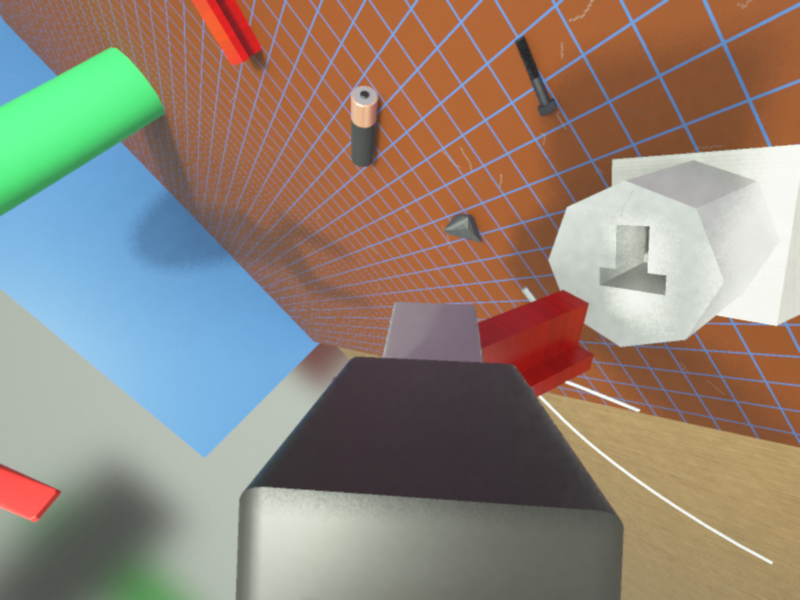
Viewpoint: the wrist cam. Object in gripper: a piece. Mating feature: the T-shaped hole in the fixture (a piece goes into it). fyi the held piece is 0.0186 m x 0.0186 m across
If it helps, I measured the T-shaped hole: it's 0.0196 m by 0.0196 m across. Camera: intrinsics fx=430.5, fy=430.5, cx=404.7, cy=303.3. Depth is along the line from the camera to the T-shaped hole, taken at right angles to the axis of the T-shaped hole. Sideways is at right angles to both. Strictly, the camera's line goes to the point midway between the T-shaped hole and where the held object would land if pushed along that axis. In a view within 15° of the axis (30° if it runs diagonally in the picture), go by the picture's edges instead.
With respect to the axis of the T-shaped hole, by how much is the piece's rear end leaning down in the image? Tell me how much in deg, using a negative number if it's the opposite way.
-4
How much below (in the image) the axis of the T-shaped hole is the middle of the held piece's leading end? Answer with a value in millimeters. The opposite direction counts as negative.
8.1
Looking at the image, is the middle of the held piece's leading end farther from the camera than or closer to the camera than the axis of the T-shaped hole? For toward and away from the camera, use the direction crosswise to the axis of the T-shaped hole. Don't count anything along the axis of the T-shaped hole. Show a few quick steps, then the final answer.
Tip at [569, 325], T-shaped hole at [631, 258]
Gap along the axis ≈ 25.6 mm
Pushed straight in, it lands at [617, 297]
Its miss has a component of 33.1 px farther from the camera
Scale that way ≈ 3.11 px/mm
Offset = 33.1 / 3.11 = 10.6 mm
Answer: farther
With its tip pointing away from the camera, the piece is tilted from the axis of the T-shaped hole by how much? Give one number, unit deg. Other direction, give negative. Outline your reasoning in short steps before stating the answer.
If it were straight, the piece would be seen about 40° from end-on
It's seen about 45° from end-on
Its rear end leans 45 - 40 = 5° farther from the camera, so its tip points closer to the camera
Answer: -5
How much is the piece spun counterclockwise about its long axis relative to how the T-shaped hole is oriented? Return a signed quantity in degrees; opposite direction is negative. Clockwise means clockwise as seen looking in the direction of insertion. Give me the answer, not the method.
-14
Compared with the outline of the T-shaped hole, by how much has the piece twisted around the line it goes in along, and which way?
Clockwise, 14°.
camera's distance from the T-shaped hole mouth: 14.3 cm
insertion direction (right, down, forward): [0.79, -0.31, 0.53]
